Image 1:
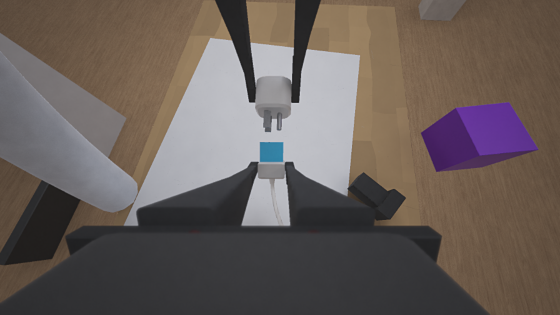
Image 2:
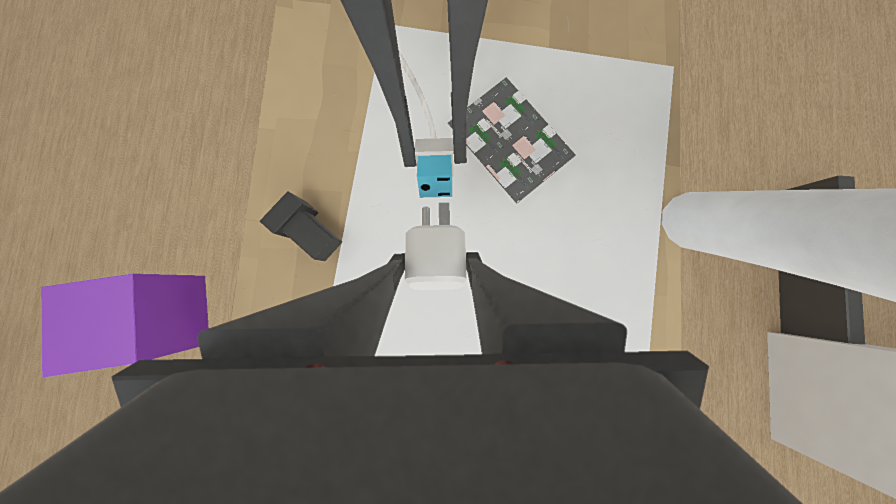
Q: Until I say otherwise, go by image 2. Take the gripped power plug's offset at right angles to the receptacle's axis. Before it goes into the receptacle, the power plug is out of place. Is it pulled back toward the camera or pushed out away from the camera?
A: Pushed out
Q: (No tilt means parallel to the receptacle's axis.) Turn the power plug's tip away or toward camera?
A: away
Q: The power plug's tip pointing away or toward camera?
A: toward
